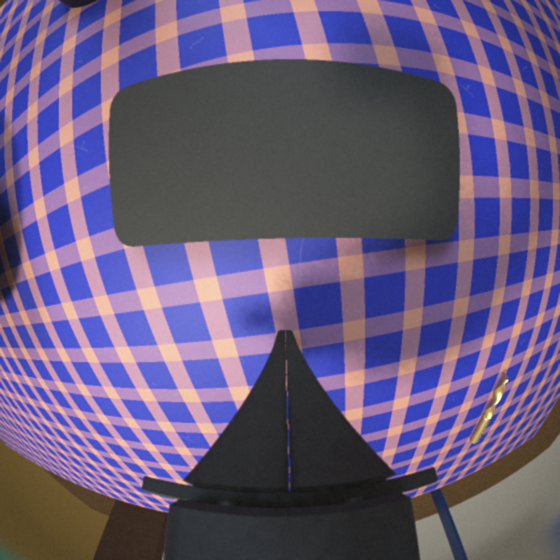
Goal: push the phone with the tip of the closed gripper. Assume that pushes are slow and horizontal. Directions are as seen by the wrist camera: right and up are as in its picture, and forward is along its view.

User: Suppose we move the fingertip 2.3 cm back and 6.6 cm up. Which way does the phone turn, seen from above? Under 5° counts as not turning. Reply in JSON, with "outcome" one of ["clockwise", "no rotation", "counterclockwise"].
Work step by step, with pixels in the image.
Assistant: The push goes from [285, 333] to [286, 179].
In the image, it goes mostly up.
The center of mass is at [286, 144].
The push's line passes through the center of mass.
Pushing up, through the center of mass, slides it with almost no turn.
Answer: {"outcome": "no rotation"}
